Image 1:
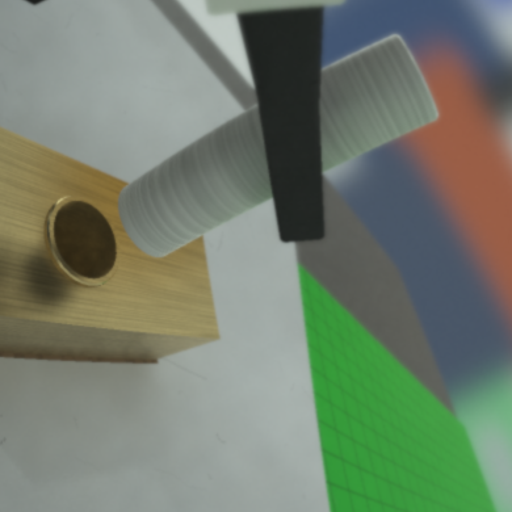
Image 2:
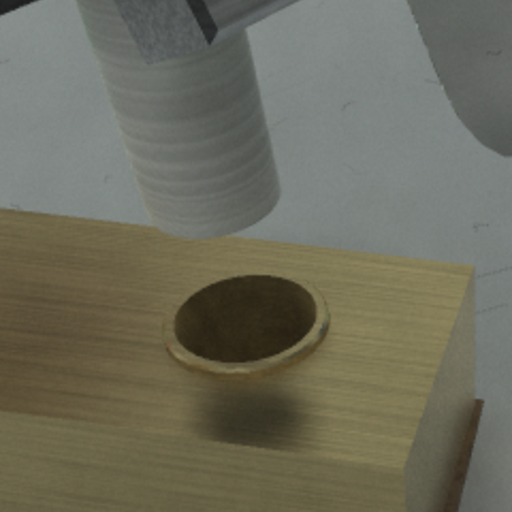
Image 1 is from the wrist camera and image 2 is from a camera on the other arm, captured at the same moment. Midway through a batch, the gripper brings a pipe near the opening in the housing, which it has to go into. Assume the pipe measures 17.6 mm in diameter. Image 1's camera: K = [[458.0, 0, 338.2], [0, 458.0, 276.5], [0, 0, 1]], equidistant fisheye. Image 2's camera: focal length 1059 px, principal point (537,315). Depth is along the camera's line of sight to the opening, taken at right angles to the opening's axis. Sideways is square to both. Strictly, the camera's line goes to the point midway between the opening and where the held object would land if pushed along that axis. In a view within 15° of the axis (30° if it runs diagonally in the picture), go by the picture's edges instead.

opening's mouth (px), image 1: (86,238)
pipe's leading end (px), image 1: (146,220)
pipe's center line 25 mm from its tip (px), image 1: (239,165)
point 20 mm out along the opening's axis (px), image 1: (142,205)
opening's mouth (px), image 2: (246,316)
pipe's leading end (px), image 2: (214,197)
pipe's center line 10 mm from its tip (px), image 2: (196,133)
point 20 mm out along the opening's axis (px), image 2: (225,196)
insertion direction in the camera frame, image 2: [-0.03, 0.78, 0.63]
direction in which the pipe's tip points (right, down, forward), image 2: [0.01, 0.73, 0.68]
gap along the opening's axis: 18.3 mm
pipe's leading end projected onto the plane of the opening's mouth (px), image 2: (233,305)
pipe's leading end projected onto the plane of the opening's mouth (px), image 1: (95,249)
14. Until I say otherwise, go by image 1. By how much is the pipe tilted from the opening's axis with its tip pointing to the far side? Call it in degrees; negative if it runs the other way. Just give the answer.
-4.3
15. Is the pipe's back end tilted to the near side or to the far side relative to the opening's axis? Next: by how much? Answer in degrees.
4.3° to the far side
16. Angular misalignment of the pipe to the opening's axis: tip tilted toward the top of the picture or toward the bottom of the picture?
down
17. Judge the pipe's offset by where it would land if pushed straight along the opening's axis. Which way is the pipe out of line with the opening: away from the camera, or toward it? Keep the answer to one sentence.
It is out of line away from the camera.
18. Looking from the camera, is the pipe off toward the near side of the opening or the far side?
Far side
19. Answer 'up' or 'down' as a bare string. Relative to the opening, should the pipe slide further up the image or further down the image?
up
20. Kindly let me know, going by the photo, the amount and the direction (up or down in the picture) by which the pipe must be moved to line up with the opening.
Up, 3.3 mm
